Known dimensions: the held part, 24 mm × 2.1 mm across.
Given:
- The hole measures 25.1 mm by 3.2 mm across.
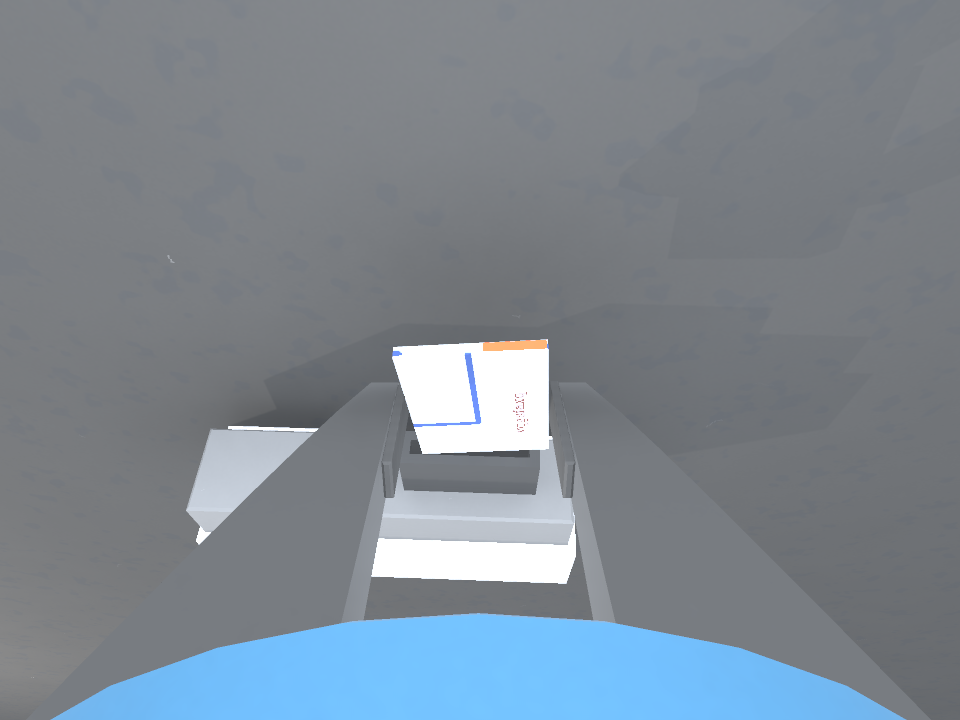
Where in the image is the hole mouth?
[469, 448]

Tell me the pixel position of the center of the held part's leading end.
[485, 447]

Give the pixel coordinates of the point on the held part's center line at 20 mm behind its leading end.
[476, 390]

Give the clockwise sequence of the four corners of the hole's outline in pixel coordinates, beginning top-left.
[410, 440], [529, 443], [529, 457], [409, 453]

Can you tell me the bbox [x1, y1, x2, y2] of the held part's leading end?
[422, 439, 548, 454]

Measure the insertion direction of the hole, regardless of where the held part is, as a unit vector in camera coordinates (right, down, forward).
[0.00, 0.58, 0.82]

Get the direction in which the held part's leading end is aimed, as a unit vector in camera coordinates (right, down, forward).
[0.08, 0.58, 0.81]

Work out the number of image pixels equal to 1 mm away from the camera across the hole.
4.3

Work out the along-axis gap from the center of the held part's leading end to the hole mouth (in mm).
11.3

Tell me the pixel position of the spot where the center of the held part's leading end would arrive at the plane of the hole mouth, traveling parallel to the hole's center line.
[484, 472]

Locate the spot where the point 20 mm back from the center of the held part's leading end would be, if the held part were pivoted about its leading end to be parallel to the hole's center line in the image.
[486, 391]

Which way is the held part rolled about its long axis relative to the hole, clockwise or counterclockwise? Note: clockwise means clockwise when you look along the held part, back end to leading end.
Counterclockwise

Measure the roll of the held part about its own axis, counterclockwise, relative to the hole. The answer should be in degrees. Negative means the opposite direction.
2.1

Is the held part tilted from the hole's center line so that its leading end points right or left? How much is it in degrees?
4.7° right

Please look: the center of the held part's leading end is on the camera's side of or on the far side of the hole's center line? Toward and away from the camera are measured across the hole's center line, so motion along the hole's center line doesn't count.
Camera's side

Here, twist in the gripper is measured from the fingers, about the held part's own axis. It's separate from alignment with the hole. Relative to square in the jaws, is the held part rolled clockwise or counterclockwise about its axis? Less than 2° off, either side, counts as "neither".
neither

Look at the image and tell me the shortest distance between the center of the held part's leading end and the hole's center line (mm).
6.3
